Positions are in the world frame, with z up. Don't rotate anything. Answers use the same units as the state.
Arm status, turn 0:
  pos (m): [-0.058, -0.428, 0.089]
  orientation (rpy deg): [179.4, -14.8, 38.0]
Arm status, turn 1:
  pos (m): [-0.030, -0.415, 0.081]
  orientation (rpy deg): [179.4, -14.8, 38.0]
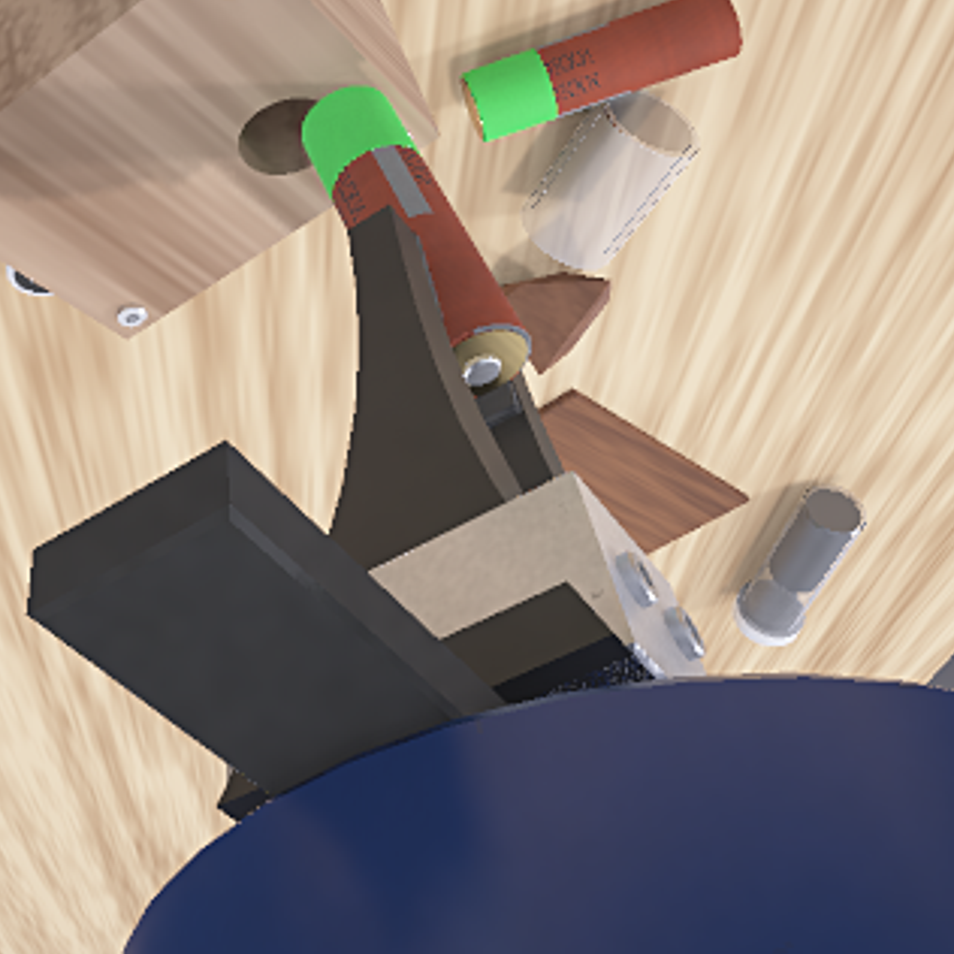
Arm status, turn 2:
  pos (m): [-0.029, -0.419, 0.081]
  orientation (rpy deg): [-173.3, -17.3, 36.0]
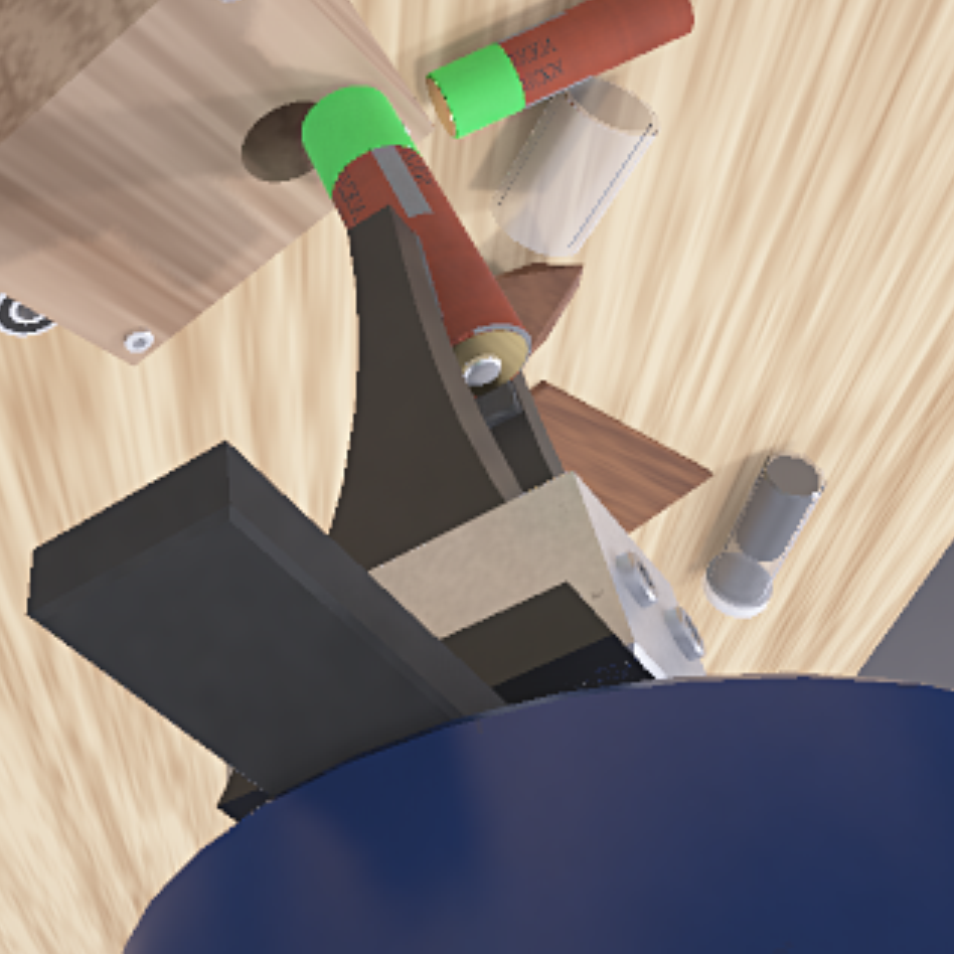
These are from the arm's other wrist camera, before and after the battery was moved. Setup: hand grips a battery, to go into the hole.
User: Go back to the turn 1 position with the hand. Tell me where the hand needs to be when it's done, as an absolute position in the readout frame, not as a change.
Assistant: [-0.030, -0.415, 0.081]
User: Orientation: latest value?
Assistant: [-173.3, -17.3, 36.0]
